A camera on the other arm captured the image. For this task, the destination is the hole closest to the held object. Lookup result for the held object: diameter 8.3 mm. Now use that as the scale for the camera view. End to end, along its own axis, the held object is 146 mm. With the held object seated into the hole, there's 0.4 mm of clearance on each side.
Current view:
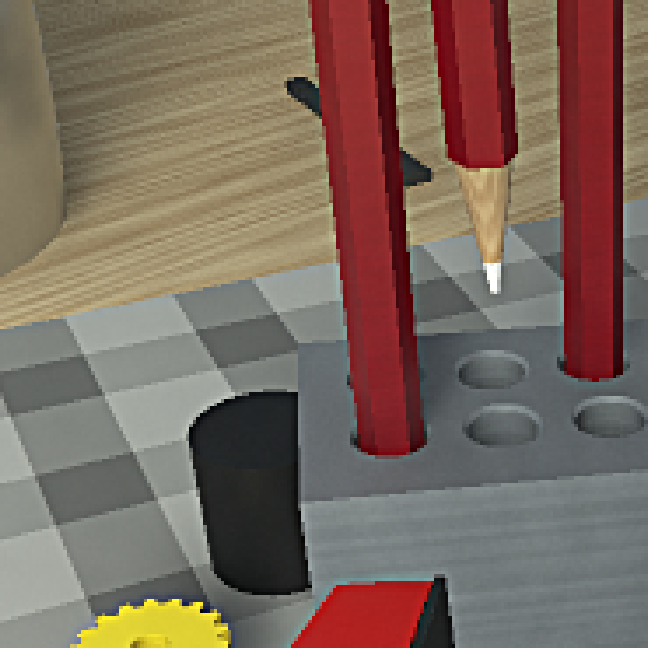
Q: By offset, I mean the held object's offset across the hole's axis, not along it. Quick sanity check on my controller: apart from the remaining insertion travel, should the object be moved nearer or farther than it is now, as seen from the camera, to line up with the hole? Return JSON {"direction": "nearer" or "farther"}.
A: {"direction": "farther"}
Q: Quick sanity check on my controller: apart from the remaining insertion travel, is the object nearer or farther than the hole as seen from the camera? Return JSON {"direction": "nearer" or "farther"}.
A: {"direction": "nearer"}
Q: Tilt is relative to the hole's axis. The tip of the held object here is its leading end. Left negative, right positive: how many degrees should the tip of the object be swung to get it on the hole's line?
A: -2°
